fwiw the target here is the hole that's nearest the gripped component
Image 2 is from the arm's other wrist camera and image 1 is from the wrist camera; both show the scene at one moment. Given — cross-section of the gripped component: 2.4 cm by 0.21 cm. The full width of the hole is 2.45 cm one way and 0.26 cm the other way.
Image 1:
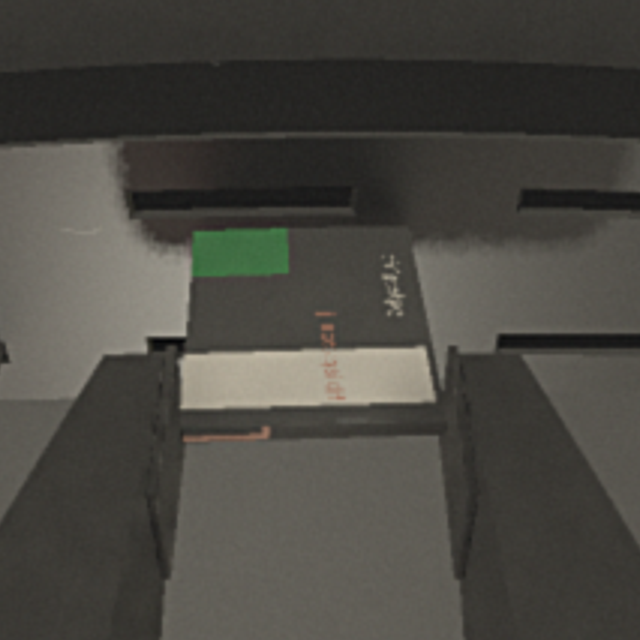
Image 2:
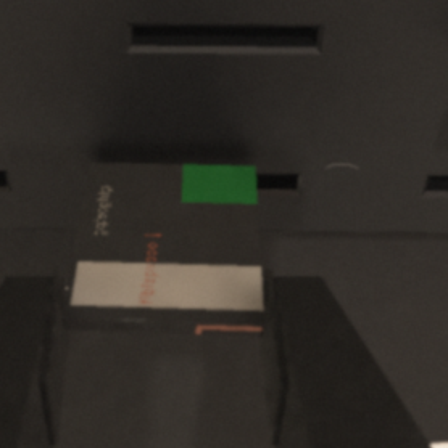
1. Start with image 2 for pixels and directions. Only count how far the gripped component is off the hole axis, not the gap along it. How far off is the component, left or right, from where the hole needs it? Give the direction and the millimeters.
6.5 mm left
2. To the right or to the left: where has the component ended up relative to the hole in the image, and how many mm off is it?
To the left, 6.5 mm
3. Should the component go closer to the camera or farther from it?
Farther
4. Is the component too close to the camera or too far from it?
Too close
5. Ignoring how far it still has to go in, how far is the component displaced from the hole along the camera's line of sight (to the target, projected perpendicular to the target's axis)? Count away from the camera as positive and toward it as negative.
-3.8 mm
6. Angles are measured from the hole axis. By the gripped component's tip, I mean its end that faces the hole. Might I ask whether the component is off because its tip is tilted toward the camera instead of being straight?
Yes
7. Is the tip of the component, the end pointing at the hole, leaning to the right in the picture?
Yes
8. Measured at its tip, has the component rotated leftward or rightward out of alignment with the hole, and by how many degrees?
Rightward, 2°
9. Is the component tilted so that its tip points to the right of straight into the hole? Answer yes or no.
yes
